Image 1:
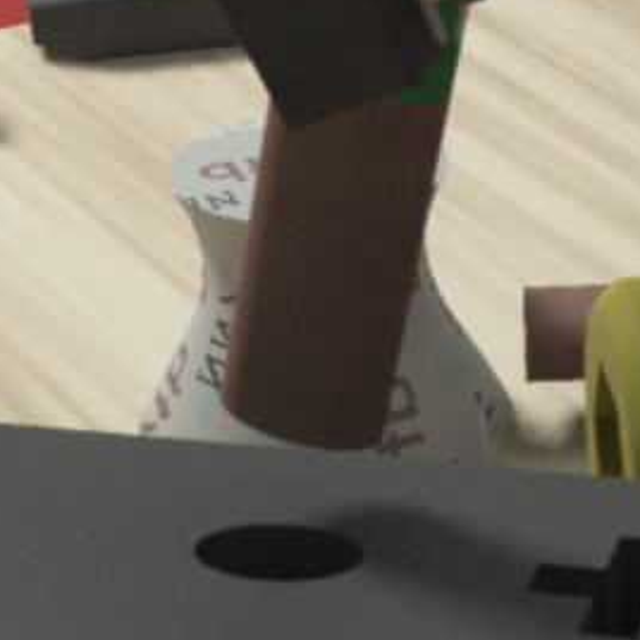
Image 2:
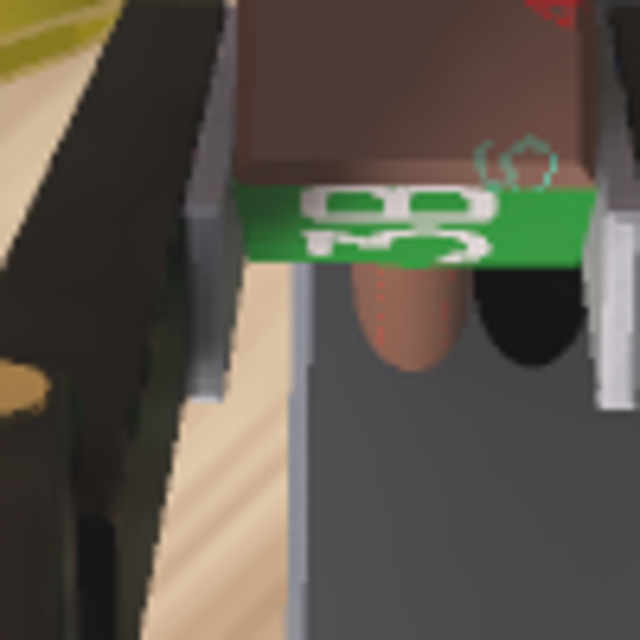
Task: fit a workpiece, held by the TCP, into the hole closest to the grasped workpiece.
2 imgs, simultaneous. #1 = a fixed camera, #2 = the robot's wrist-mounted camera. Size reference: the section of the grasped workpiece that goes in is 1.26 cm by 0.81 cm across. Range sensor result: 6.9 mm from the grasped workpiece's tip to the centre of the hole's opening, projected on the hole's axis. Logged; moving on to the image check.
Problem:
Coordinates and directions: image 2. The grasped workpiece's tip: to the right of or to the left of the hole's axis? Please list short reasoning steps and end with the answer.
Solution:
Leading end at (413, 279), hole at (532, 275)
Gap along the axis ≈ 6.9 mm
Pushed straight in, it lands at (414, 279)
Its miss has a component of 118.3 px to the left
Scale that way ≈ 14.28 px/mm
Offset = 118.3 / 14.28 = 8.3 mm
=> left
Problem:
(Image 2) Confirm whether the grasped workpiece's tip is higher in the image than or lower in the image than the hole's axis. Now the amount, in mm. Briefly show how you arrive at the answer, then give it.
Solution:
Leading end at (413, 279), hole at (532, 275)
Gap along the axis ≈ 6.9 mm
Pushed straight in, it lands at (414, 279)
Its miss has a component of 3.4 px toward the bottom of the picture
Scale that way ≈ 14.31 px/mm
Offset = 3.4 / 14.31 = 0.2 mm
=> lower, 0.2 mm
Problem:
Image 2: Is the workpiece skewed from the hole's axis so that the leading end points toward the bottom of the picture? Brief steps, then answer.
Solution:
Leading end at (413, 279)
50 mm back along its center line: (416, 48)
If it were straight, that would be at (403, 277)
The difference has a component of 230.6 px toward the top of the picture
At about 19.79 px/mm, that's 230.6 / 19.79 = 11.7 mm
Its tail end leans asin(11.7 / 50) = 14° that way, so its leading end points toward the bottom of the picture
=> yes
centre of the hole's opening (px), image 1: (278, 552)
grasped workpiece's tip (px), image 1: (301, 415)
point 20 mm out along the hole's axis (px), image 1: (258, 303)
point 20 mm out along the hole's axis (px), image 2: (542, 275)
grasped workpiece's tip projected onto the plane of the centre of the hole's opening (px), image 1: (307, 497)
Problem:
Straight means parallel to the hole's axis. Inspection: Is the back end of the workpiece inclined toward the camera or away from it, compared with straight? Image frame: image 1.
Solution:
The back end is inclined 5° toward the camera.
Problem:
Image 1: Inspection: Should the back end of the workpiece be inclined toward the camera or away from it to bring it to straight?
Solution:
The back end should be inclined 5° away from the camera.
